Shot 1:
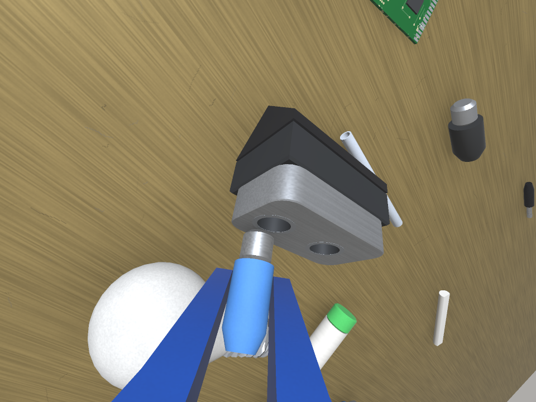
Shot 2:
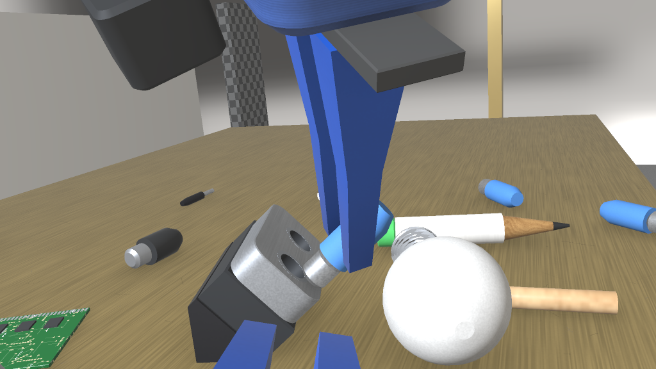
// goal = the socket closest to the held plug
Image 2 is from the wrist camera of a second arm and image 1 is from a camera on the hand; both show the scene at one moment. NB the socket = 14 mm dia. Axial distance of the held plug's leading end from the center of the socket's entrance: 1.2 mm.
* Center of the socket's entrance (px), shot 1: (273, 225)
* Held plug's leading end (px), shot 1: (259, 233)
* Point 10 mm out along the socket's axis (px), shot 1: (270, 248)
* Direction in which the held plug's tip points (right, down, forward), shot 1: [0.13, -0.86, 0.49]
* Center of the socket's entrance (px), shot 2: (292, 266)
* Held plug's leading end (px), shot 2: (311, 278)
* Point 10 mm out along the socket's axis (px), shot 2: (308, 251)
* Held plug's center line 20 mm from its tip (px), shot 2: (342, 248)
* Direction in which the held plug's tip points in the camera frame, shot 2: [-0.69, 0.69, 0.21]
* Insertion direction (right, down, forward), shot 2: [-0.69, 0.69, 0.21]
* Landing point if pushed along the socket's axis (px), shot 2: (309, 280)
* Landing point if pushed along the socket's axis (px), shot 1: (259, 230)

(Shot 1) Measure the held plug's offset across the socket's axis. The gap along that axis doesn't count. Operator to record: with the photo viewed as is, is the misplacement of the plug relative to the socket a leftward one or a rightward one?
Leftward

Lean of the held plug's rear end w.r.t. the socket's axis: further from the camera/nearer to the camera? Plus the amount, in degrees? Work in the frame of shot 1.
0°

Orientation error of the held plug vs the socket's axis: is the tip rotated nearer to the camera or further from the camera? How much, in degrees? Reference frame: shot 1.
0°

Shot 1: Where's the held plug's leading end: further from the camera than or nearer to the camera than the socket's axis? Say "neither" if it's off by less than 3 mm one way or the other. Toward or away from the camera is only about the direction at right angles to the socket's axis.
Further

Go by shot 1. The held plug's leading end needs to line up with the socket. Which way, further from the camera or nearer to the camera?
Nearer
